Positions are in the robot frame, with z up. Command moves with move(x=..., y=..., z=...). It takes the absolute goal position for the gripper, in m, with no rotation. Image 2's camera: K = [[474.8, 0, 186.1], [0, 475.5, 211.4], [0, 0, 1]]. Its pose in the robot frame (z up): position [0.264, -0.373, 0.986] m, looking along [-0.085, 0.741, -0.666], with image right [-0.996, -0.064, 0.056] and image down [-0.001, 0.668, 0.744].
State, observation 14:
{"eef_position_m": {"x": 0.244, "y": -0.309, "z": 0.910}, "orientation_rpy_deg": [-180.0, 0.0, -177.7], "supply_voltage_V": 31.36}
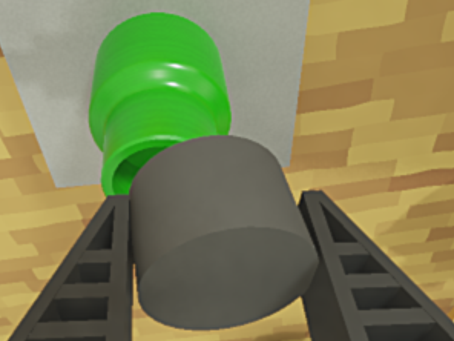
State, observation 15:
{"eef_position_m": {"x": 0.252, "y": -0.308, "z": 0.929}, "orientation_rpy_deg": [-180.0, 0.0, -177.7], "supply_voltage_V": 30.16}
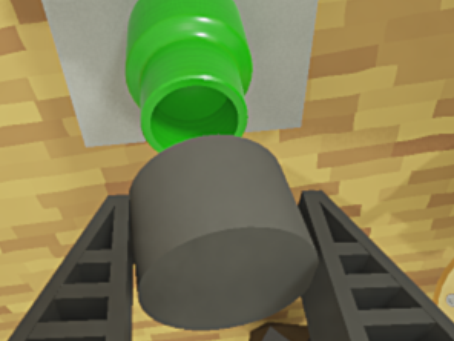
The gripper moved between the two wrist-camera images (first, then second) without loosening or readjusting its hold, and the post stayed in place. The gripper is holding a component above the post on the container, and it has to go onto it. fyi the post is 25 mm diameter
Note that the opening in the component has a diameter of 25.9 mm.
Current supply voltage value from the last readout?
30.16 V
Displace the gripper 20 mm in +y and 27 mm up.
move(x=0.252, y=-0.288, z=0.956)
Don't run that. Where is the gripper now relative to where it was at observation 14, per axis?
{"x": 0.008, "y": 0.001, "z": 0.019}
